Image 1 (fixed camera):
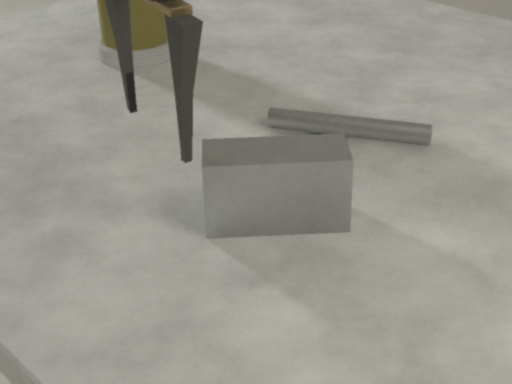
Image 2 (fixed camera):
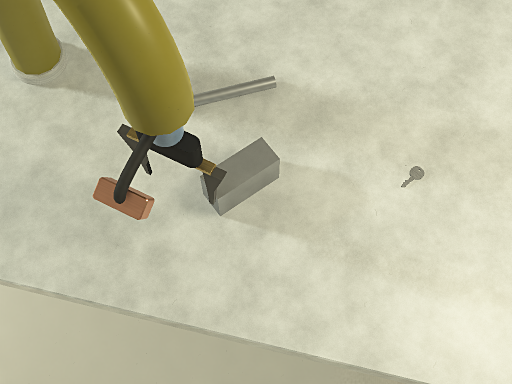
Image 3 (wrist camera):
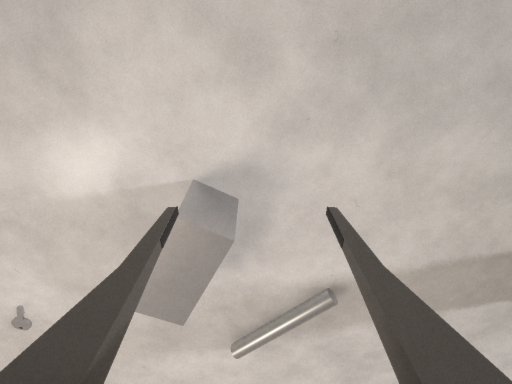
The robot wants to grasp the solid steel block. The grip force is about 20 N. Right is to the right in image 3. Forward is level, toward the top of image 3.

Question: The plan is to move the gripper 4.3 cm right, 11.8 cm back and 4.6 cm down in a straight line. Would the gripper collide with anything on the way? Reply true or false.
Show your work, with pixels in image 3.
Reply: Path of the gripper's tip: (252, 210) to (295, 283)
Height above the table: 6.6 cm to 2.0 cm
After 1.9 cm, a finger hits the solid steel block at (193, 229).
Answer: true
